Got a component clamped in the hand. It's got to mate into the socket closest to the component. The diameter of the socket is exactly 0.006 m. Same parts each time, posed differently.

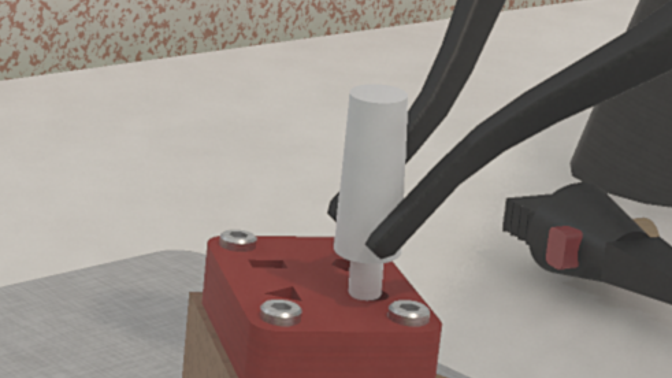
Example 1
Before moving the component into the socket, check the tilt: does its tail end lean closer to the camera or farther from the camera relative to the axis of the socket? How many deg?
closer, 5°
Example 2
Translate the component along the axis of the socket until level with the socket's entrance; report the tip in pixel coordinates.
[364, 295]

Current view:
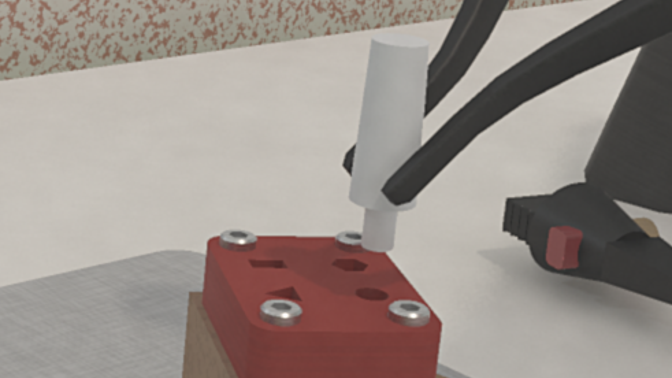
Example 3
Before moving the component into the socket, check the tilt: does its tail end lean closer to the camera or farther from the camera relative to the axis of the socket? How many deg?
0°
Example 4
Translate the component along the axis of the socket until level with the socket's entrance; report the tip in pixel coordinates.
[371, 294]

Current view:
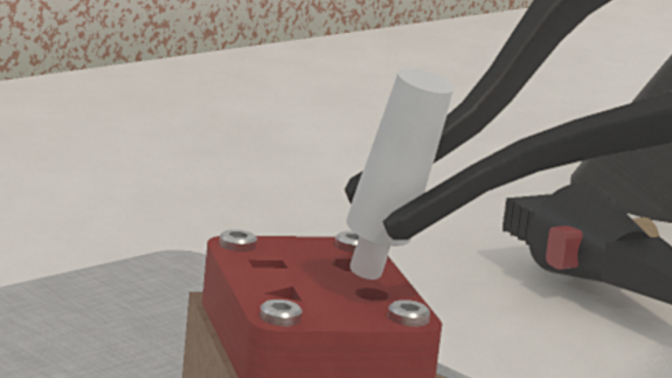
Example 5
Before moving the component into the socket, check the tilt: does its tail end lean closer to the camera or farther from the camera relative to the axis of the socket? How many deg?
closer, 6°
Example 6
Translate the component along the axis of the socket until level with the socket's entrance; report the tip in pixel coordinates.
[363, 291]
